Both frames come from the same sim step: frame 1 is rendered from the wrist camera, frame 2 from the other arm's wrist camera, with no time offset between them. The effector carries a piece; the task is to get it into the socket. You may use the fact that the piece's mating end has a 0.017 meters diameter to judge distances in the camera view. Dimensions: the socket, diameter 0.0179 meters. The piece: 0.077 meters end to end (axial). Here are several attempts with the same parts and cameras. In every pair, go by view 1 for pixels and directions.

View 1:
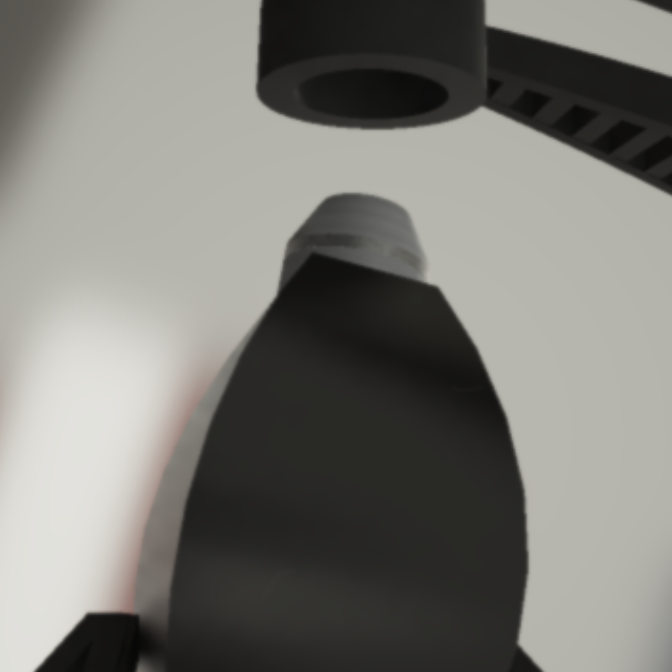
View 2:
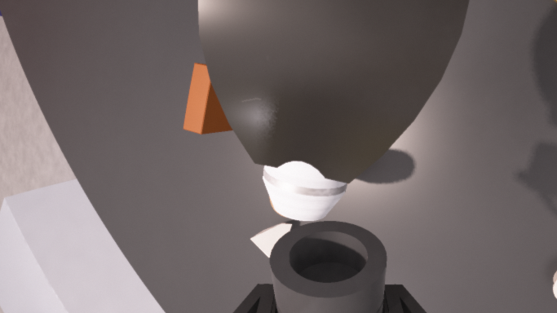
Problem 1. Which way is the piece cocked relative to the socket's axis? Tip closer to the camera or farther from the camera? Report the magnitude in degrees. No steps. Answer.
Farther, 13°
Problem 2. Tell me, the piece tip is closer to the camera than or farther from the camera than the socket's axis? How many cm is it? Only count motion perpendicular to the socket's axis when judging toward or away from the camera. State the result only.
Farther, 0.55 cm
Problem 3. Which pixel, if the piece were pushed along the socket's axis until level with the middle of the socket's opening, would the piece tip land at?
(367, 110)
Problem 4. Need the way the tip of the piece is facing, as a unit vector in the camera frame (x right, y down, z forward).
[0.15, -0.97, 0.20]
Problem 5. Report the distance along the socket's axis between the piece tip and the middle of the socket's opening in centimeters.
1.31 cm

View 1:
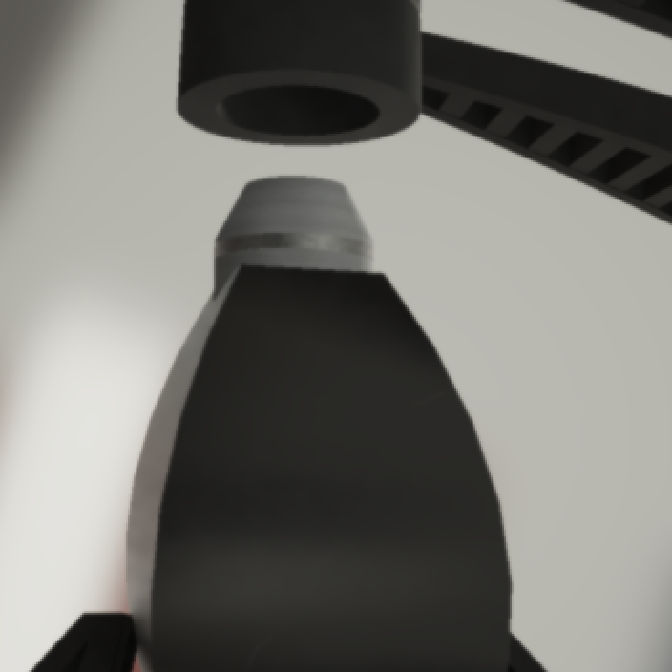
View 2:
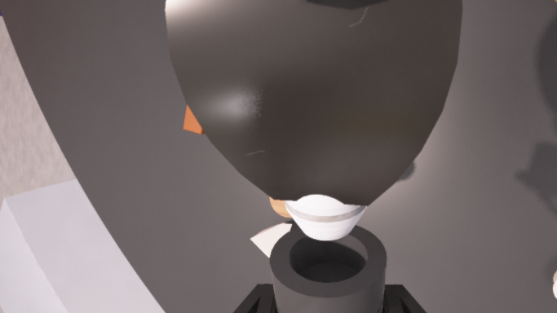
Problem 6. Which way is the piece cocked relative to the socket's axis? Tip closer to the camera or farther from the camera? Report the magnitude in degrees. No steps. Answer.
0°
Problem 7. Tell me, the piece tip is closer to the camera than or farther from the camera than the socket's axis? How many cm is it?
0.00 cm
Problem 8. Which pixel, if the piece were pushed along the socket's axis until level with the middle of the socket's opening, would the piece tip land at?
(298, 112)
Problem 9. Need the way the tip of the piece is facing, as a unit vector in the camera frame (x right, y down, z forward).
[0.02, -1.00, -0.02]
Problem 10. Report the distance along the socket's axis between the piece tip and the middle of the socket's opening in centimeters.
0.87 cm

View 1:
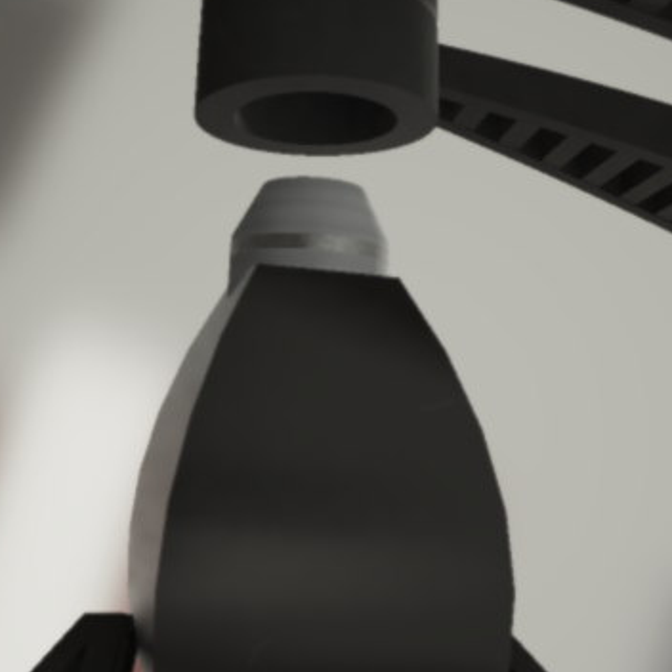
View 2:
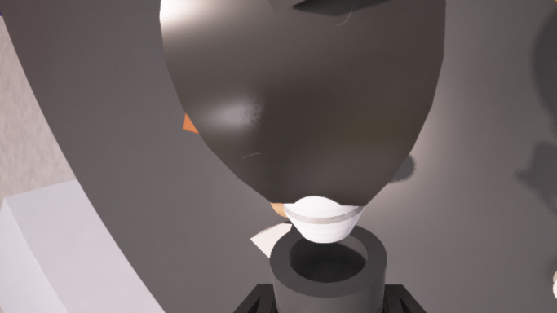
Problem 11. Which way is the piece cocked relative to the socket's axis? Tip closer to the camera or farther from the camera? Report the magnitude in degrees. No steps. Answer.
Closer, 2°
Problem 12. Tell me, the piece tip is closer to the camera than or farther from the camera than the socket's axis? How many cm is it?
Farther, 0.02 cm
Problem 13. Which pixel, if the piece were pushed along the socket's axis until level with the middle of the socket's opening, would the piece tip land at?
(315, 121)
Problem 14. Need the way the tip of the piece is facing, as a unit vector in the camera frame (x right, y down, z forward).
[0.06, -1.00, -0.02]
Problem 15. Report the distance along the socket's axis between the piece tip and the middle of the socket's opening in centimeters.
0.78 cm

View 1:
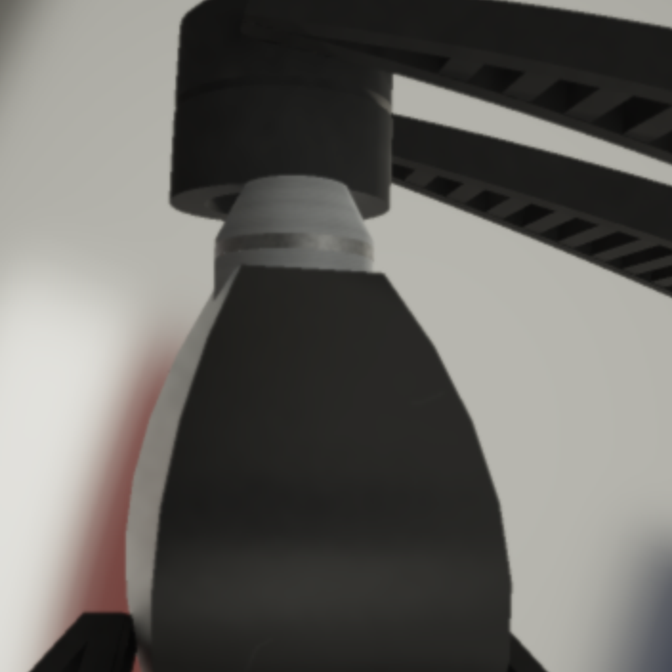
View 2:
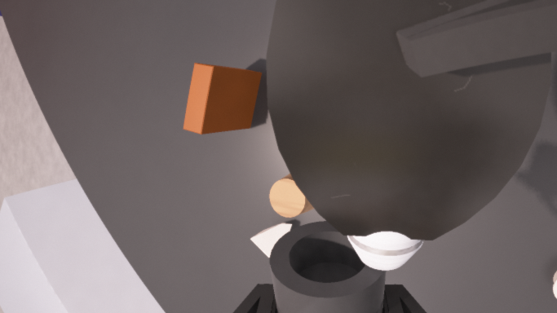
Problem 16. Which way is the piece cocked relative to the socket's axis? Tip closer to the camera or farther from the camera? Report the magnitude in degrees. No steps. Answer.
Farther, 2°
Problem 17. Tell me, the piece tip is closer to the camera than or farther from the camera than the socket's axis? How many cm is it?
Closer, 1.24 cm
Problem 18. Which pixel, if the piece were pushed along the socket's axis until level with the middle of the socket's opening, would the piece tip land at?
(295, 185)
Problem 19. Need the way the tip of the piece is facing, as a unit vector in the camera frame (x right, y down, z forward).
[0.02, -1.00, -0.02]
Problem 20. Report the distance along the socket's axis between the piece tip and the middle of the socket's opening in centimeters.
0.03 cm

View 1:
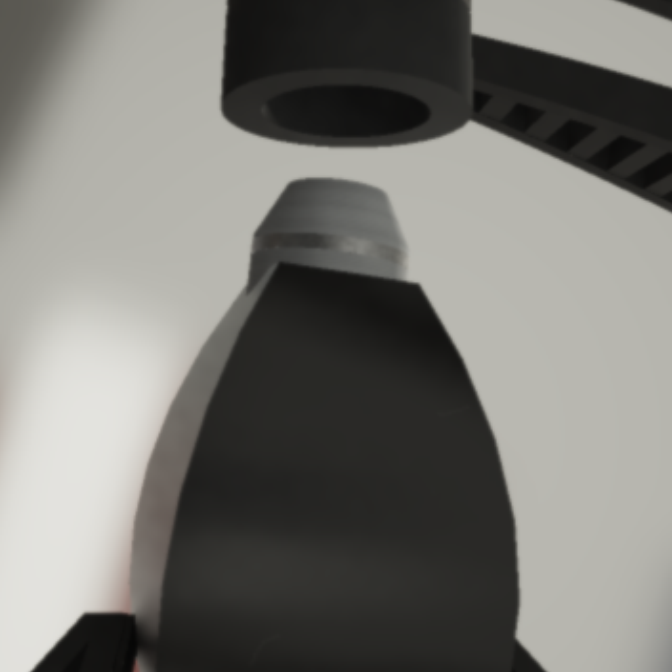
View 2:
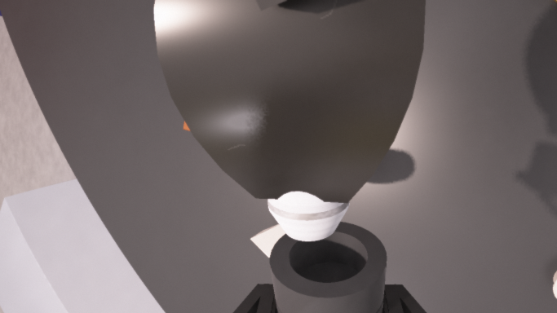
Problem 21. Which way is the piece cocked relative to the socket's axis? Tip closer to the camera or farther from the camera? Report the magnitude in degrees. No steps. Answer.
Farther, 1°
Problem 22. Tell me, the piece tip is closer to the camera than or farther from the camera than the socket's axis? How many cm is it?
Farther, 0.36 cm
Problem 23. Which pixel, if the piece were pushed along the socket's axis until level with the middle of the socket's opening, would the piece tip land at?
(339, 123)
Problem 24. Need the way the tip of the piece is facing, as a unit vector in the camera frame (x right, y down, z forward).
[0.11, -0.99, -0.01]
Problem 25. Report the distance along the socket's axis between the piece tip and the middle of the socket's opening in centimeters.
0.78 cm

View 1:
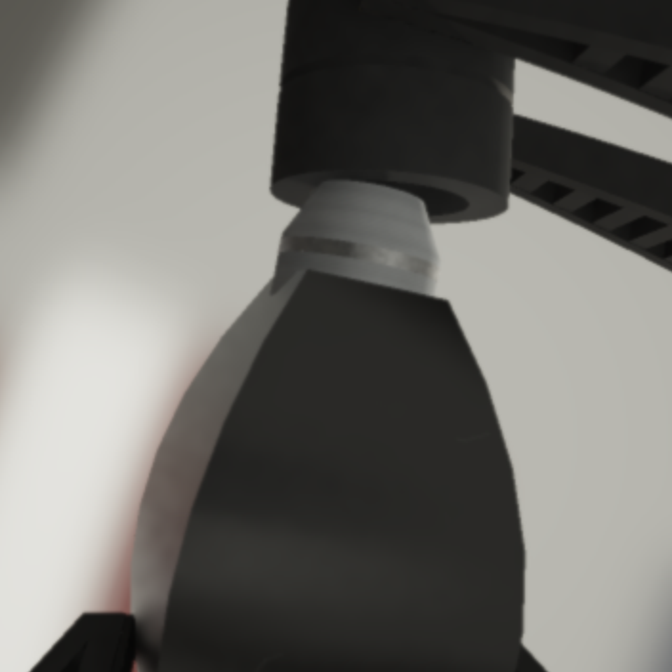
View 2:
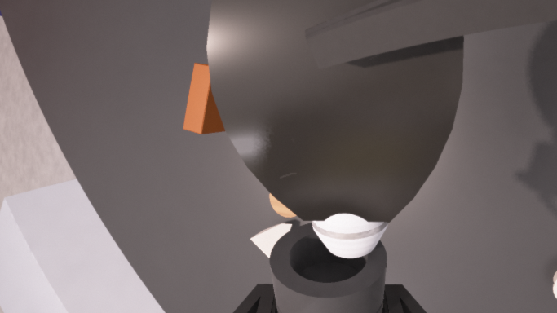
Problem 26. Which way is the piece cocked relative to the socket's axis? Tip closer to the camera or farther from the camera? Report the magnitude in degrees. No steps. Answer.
Closer, 2°
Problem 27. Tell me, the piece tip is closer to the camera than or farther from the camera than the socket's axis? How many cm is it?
Closer, 0.58 cm
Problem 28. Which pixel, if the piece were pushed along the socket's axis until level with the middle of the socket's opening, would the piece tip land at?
(372, 187)
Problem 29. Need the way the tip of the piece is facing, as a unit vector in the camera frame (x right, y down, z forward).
[0.18, -0.98, -0.06]
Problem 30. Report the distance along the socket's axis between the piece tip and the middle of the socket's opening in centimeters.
0.08 cm
